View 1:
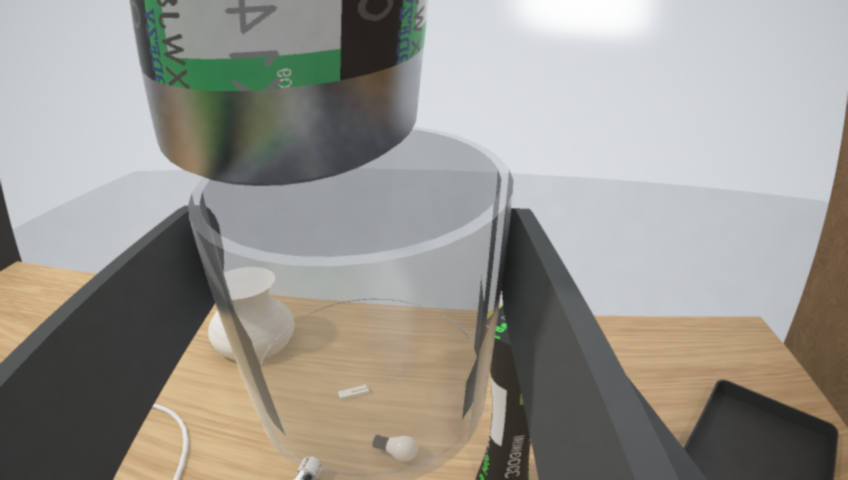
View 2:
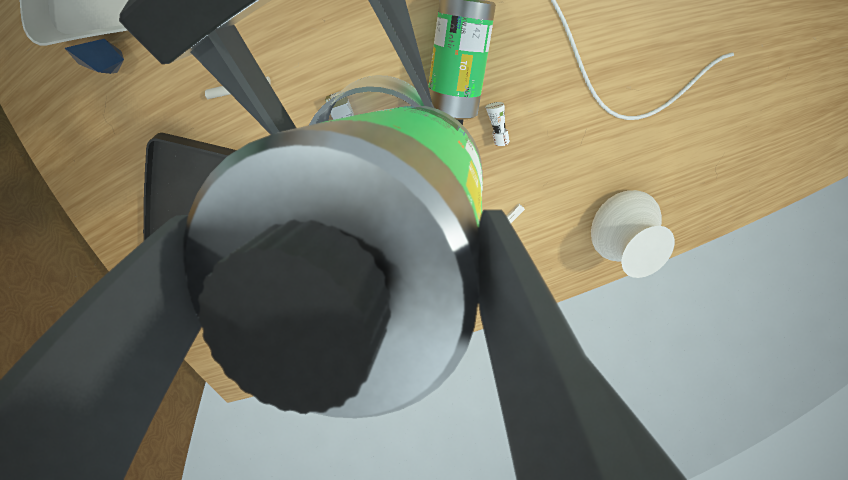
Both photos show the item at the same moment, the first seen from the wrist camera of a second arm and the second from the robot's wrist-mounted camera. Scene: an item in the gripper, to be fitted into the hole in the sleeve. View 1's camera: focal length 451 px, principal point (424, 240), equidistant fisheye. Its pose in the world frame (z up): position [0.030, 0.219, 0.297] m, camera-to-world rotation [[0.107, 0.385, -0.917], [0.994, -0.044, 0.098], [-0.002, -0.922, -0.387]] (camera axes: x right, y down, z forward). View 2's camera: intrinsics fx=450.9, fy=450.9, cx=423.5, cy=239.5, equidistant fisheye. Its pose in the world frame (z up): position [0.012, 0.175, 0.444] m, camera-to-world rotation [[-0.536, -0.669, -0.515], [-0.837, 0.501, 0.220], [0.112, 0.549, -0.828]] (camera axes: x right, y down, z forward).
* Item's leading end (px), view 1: (286, 116)
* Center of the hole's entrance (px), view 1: (348, 172)
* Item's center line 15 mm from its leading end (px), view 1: (282, 42)
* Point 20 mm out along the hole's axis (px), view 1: (341, 55)
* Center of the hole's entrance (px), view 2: (371, 156)
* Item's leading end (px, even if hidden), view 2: (416, 171)
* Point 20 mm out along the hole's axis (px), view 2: (366, 170)
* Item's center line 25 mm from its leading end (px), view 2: (405, 184)
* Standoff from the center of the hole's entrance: 7.0 mm
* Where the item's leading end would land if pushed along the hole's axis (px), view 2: (415, 165)
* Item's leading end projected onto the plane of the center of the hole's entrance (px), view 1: (290, 150)
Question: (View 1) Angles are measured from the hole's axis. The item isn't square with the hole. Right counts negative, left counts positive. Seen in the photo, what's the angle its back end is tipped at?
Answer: -3°
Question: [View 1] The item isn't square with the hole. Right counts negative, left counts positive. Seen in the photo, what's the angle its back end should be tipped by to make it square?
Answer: 3°
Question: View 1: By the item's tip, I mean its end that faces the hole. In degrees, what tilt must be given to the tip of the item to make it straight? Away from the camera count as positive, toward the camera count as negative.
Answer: -11°
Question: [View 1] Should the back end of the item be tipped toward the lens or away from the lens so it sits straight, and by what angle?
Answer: Away from the lens, 11°
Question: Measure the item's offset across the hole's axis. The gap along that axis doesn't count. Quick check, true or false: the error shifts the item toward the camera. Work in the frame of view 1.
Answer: False
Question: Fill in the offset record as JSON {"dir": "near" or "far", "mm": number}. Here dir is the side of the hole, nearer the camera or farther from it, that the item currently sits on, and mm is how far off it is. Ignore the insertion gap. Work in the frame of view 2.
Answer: {"dir": "far", "mm": 2.1}
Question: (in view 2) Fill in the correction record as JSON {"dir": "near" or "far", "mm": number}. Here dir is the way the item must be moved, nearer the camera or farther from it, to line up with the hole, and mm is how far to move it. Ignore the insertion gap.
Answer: {"dir": "near", "mm": 2.1}
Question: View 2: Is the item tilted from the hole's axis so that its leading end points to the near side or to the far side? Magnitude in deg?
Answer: 6 degrees to the far side
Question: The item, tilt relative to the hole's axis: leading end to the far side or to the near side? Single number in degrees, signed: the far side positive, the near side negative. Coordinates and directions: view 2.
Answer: +6
